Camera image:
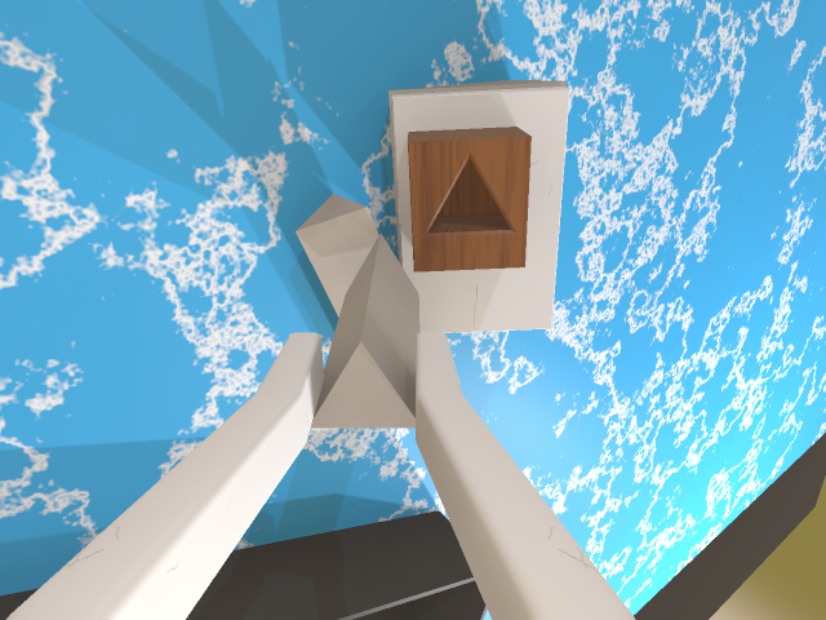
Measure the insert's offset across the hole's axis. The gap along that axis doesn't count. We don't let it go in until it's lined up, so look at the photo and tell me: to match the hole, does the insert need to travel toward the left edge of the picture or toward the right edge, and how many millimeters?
Toward the right edge, 32 mm
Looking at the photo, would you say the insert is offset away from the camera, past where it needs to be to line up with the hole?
Yes
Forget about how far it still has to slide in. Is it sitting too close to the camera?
No
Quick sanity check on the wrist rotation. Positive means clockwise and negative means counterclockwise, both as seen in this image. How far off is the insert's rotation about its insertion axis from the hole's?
3°
